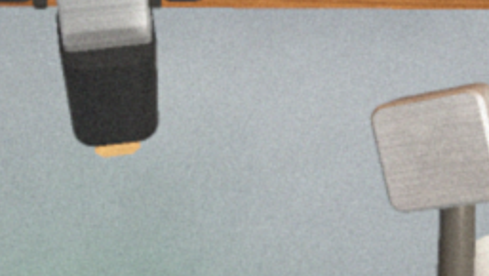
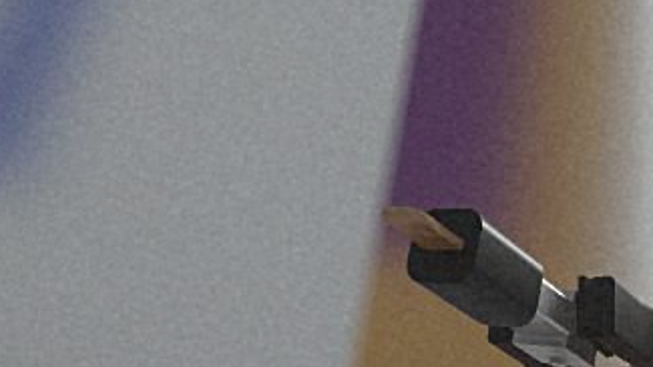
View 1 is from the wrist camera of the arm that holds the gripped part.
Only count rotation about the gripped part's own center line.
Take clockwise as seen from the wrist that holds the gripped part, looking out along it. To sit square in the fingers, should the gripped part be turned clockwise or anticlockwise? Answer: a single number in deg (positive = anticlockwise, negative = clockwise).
-8

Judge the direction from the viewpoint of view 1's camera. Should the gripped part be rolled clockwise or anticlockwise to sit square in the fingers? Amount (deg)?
8° clockwise
